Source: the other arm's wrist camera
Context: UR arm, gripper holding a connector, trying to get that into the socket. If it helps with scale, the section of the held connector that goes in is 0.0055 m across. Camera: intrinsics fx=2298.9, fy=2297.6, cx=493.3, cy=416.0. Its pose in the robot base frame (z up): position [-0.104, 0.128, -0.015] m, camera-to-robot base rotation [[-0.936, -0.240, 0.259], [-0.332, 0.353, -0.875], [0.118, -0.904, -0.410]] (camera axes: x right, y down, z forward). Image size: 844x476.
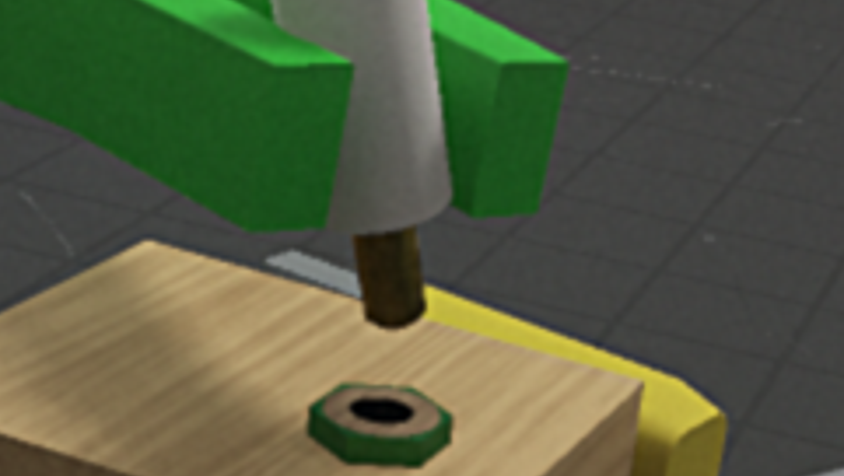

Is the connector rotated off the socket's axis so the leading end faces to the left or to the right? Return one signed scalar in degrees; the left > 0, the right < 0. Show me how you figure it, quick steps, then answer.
Leading end at (396, 319)
20 mm back along its center line: (364, 101)
If it were straight, that would be at (421, 94)
The difference has a component of 56.1 px to the left
At about 12.31 px/mm, that's 56.1 / 12.31 = 4.6 mm
Its back end leans asin(4.6 / 20) = 13° that way, so its leading end points to the right
So: -13
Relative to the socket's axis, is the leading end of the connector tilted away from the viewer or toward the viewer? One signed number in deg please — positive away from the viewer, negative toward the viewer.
5
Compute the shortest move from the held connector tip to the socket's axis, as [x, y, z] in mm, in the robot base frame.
[0.6, -0.4, 0.0]
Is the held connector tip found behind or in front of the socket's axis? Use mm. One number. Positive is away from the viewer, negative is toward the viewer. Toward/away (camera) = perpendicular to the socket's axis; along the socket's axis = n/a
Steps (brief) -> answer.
Leading end at (396, 319), socket at (381, 410)
Gap along the axis ≈ 8.9 mm
Pushed straight in, it lands at (386, 414)
Its miss has a component of 2.6 px toward the viewer
Scale that way ≈ 4.75 px/mm
Offset = 2.6 / 4.75 = 0.5 mm
So: -0.5
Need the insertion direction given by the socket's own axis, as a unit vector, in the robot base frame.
[0.00, 0.00, -1.00]
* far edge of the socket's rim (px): (383, 397)
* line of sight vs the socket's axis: 66°
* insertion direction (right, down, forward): [-0.12, 0.90, 0.41]
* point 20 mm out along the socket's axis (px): (405, 194)
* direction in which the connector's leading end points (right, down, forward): [0.11, 0.87, 0.49]
